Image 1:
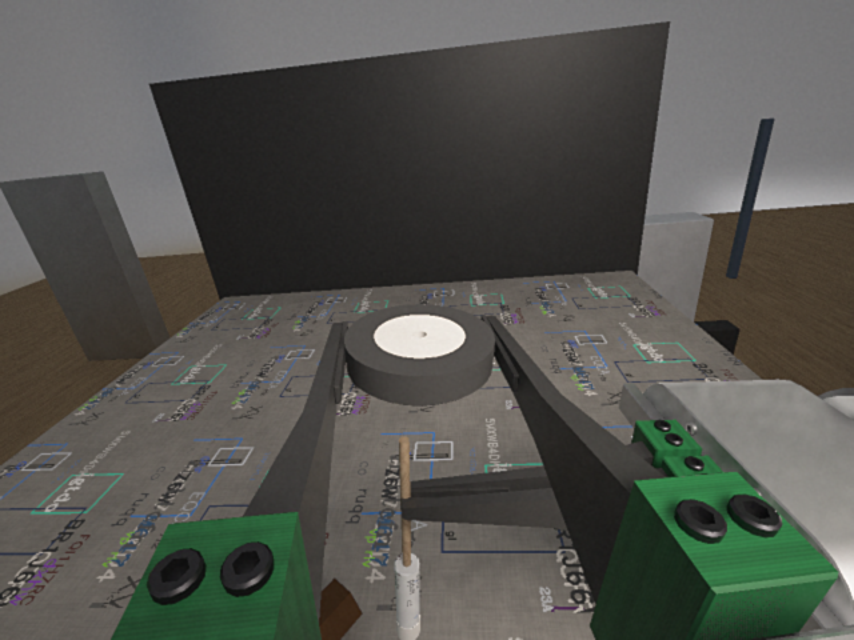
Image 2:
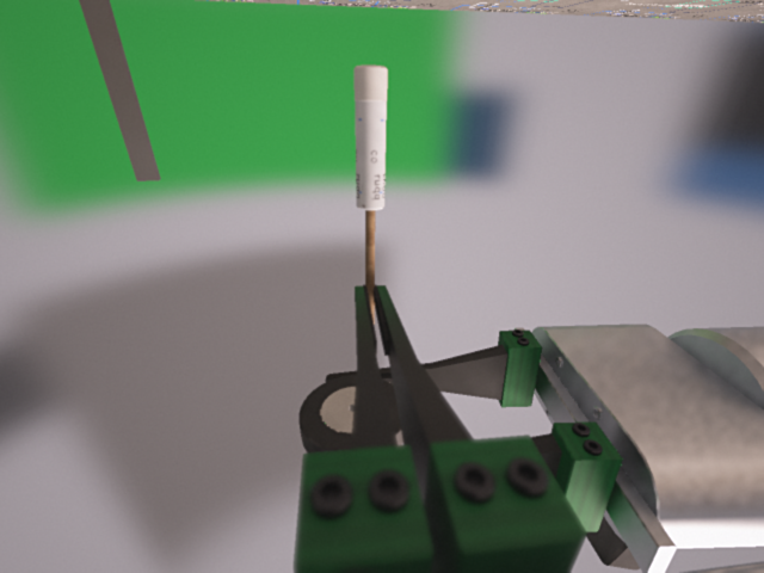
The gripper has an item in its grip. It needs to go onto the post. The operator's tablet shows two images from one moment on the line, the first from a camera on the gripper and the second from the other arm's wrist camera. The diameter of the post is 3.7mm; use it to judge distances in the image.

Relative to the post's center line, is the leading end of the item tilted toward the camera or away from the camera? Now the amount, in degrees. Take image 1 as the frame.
Away, 2°
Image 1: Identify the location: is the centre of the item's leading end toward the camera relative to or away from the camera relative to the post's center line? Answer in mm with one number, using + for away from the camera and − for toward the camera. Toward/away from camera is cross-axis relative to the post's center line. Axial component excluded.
8
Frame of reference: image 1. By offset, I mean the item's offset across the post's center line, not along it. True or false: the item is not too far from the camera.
False
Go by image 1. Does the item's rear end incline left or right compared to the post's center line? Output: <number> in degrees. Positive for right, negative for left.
0
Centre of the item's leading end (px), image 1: [419, 362]
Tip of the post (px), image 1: [403, 440]
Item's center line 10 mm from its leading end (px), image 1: [419, 336]
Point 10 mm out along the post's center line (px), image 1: [403, 416]
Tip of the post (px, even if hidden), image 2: [369, 351]
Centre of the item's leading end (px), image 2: [353, 407]
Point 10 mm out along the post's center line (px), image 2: [369, 369]
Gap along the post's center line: 26 mm
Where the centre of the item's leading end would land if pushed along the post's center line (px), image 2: [352, 359]
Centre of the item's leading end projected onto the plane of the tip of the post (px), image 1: [419, 425]
